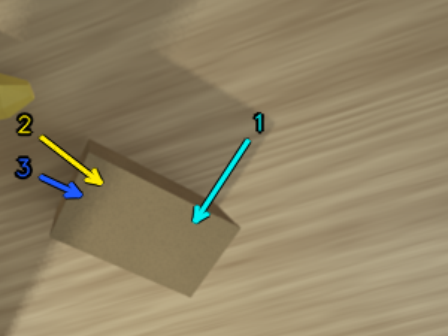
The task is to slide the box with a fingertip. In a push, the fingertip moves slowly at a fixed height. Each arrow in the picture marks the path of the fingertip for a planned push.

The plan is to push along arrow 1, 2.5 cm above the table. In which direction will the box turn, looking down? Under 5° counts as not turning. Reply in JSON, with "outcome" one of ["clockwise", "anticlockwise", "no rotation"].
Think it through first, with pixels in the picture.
The push goes from (247, 141) to (195, 220).
In the picture, it goes mostly down.
The center of mass is at (139, 217).
The push's line passes right of the center of mass.
Pushing down, right of the center of mass, turns it clockwise.
Answer: {"outcome": "clockwise"}
